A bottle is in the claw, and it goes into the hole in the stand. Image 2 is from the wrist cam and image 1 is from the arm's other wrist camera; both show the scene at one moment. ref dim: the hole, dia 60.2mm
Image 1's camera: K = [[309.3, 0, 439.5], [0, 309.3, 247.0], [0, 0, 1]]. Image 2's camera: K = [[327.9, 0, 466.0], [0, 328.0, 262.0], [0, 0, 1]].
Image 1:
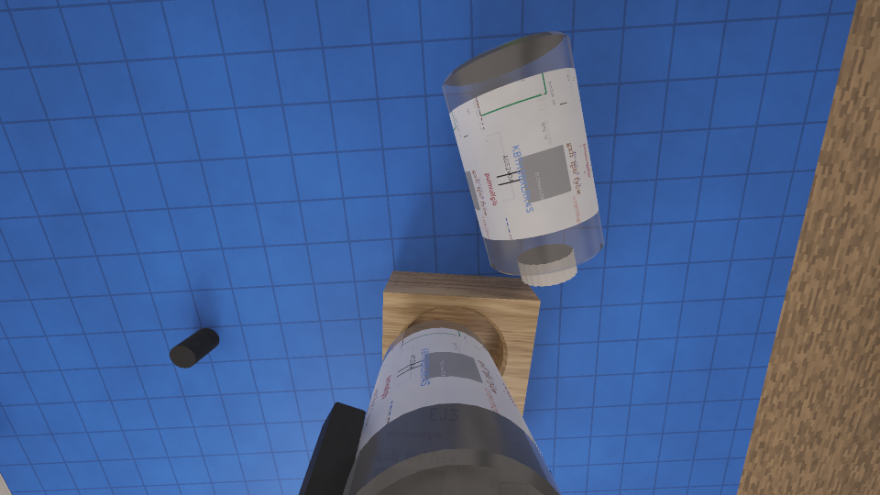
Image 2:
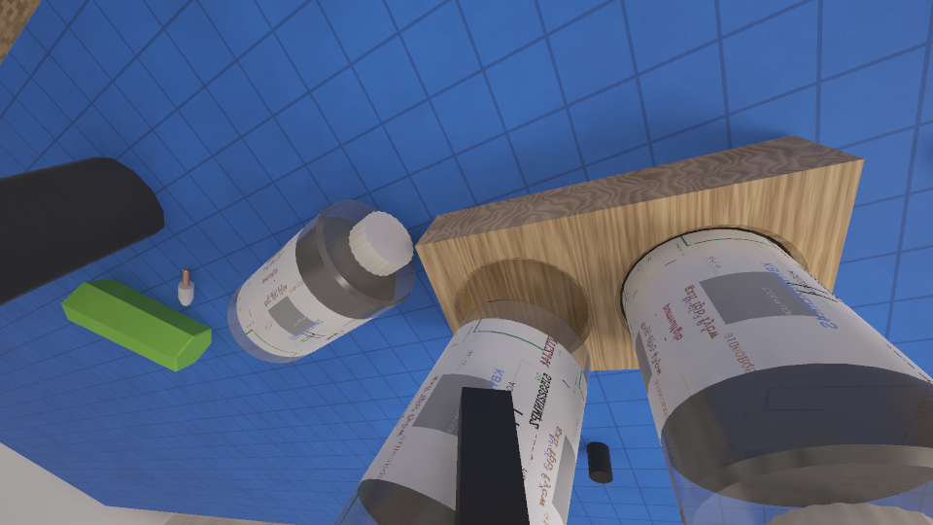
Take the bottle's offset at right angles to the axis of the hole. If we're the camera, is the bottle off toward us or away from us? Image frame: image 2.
away from us
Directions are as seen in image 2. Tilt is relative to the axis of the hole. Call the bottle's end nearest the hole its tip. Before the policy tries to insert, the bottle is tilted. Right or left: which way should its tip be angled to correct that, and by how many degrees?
Left, 11 degrees
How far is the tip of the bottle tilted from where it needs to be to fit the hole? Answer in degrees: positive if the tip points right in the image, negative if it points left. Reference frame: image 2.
+11°
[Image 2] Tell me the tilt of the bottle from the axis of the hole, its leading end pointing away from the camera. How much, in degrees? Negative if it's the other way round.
-1
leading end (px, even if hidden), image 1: [437, 373]
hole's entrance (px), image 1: [450, 357]
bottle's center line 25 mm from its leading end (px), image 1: [439, 400]
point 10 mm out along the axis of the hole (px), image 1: [451, 369]
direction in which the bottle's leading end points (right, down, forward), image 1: [-0.05, -0.07, 1.00]
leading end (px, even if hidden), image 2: [522, 349]
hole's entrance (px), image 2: [520, 316]
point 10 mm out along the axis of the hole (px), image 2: [518, 331]
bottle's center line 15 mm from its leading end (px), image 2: [512, 375]
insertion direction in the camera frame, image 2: [0.22, -0.52, 0.82]
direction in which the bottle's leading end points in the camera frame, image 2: [0.40, -0.51, 0.76]
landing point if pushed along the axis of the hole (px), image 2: [524, 328]
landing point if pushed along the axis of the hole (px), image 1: [437, 357]
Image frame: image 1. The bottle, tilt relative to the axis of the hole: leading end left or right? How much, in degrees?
3 degrees left
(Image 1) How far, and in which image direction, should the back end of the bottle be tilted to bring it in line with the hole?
3° to the left
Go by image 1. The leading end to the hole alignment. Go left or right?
right
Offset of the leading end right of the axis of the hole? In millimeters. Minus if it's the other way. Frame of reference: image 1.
-7.4
